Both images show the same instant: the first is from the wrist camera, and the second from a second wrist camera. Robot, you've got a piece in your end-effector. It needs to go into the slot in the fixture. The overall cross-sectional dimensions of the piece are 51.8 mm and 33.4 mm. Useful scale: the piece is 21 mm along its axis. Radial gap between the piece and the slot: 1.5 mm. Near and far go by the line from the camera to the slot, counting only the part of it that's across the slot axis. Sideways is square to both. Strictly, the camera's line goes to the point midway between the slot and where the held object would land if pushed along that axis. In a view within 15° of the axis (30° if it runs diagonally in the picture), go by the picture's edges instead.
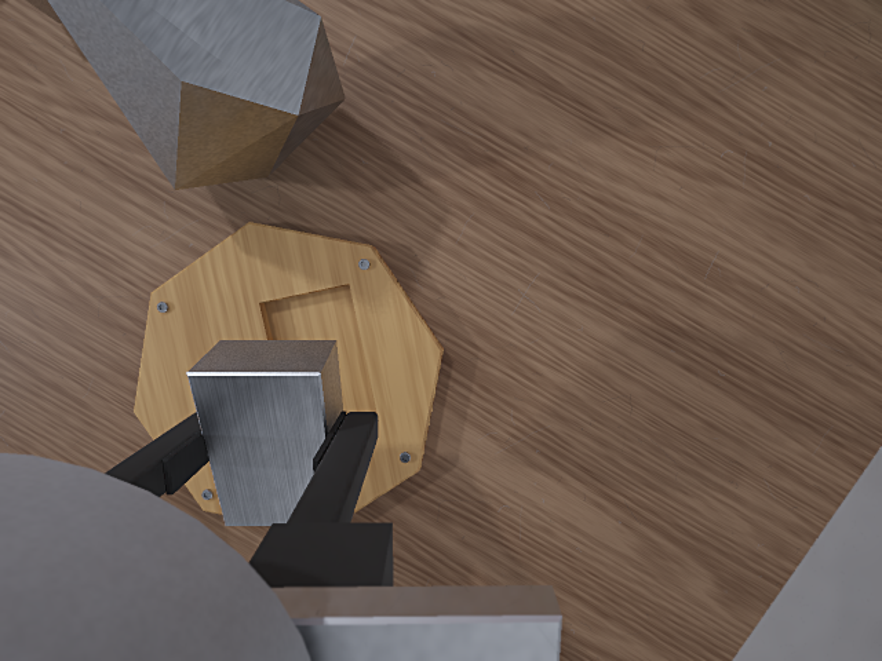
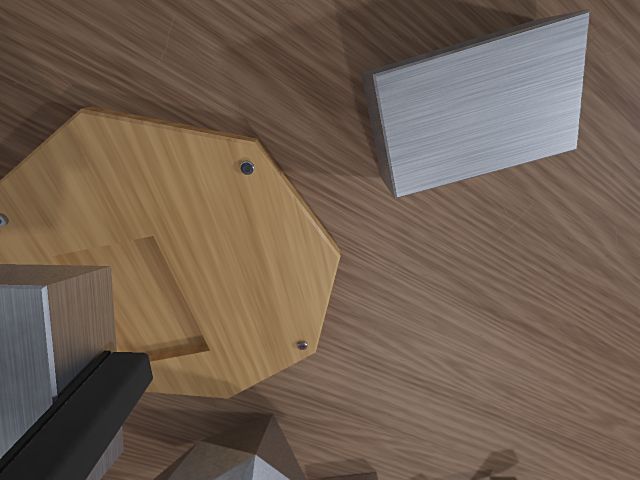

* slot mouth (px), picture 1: (319, 362)
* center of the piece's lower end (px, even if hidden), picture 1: (290, 413)
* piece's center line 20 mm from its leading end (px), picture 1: (269, 454)
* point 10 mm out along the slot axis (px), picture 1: (310, 365)
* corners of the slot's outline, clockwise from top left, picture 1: (258, 302), (349, 283), (378, 421), (289, 438)
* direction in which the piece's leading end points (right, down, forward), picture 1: [-0.02, -0.41, 0.91]
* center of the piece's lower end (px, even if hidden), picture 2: (56, 359)
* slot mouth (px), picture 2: (138, 308)
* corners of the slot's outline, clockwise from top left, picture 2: (51, 256), (153, 235), (210, 350), (126, 366)
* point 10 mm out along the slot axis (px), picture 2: (126, 326)
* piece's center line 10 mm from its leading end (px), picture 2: (22, 379)
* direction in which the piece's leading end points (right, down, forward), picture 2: [0.00, -0.13, 0.99]
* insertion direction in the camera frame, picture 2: [-0.05, -0.47, 0.88]
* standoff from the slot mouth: 0.0364 m
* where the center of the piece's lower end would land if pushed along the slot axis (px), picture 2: (122, 281)
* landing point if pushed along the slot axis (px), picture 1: (326, 392)

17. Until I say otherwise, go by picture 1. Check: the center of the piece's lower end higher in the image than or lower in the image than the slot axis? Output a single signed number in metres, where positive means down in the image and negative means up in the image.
0.0122

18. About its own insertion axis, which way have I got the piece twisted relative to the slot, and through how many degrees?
Clockwise, through 12 degrees.

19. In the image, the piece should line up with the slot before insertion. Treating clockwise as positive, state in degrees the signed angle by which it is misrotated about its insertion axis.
+12°

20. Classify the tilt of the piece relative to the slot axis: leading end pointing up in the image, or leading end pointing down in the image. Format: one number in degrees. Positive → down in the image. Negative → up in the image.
-20

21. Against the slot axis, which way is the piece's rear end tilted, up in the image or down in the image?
down

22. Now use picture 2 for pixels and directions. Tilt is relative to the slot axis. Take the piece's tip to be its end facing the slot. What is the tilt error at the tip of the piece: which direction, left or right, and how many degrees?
Right, 16°
